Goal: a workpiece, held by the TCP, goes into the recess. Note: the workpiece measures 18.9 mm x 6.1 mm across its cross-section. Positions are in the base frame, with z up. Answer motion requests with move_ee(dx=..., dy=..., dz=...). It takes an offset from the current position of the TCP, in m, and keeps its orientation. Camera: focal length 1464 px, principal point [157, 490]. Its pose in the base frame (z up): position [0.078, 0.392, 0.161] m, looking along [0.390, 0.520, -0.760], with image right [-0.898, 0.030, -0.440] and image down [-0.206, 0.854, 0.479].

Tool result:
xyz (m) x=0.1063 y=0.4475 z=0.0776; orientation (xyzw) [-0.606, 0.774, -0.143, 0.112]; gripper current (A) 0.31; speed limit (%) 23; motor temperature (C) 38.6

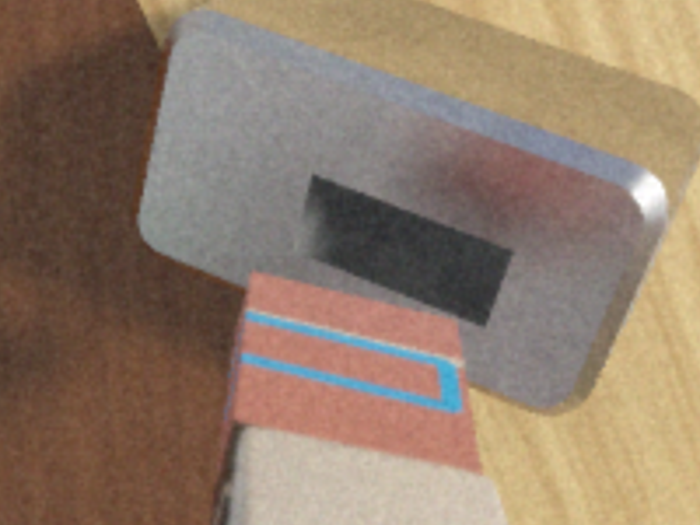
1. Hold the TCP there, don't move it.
move_ee(dx=0.0000, dy=0.0000, dz=0.0000)
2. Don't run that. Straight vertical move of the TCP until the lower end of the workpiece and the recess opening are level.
move_ee(dx=0.0000, dy=0.0000, dz=-0.0188)
